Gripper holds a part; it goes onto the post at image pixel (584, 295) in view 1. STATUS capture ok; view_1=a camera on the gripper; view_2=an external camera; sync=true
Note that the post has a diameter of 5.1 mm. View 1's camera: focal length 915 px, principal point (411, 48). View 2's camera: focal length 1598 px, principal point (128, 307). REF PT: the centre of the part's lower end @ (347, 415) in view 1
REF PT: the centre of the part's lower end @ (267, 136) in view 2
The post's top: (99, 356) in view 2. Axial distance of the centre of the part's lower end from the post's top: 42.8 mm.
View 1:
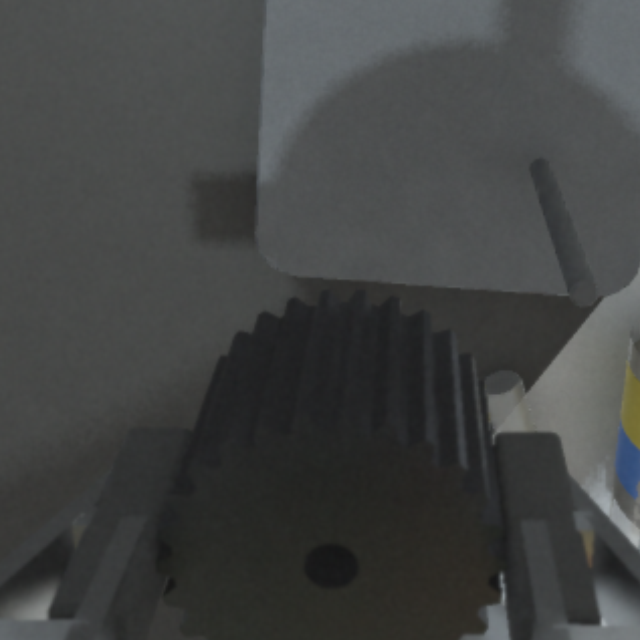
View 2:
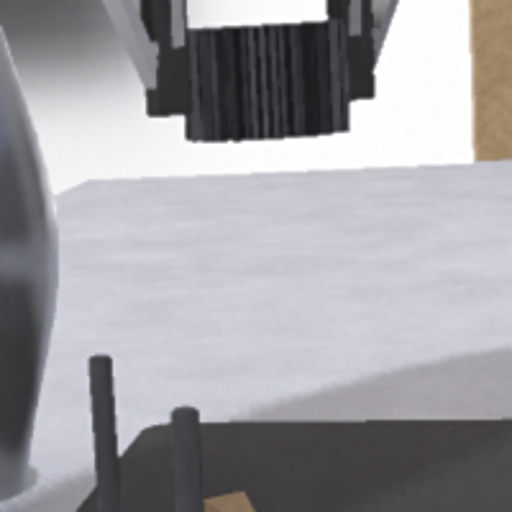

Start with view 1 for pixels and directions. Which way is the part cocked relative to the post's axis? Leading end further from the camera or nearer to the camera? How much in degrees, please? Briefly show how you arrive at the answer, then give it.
If it were straight, the part would be seen about 37° from end-on
It's seen about 37° from end-on
Its rear end leans 37 - 37 = 0°
Answer: 0°
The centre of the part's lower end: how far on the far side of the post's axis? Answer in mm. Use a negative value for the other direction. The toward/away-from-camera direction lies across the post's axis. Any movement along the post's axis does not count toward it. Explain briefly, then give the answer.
View 1: leading end at (347, 415), post at (584, 295)
View 2: leading end at (267, 136), post at (99, 356)
Let g be the gap along the axis, d the offset away from view 1's camera, and s the offset to the right in view 1
s ≈ -35.3 mm
In view 1 it looks 4.9 mm out along the axis: 0.52 g + 0.83 d + 0.18 s = 4.9
In view 2 it looks 42.9 mm out along the axis: 0.98 g + 0.17 d - 0.09 s = 42.9
Solving: g = 42.8 mm, d = -13.3 mm
Answer: -13.3
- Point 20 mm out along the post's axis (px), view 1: (609, 365)
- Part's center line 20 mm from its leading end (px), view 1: (333, 544)
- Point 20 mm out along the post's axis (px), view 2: (93, 260)
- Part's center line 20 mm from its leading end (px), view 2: (263, 37)
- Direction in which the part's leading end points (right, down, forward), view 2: [0.06, 0.98, 0.17]
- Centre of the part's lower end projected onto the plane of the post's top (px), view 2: (277, 340)
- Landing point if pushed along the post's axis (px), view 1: (365, 249)
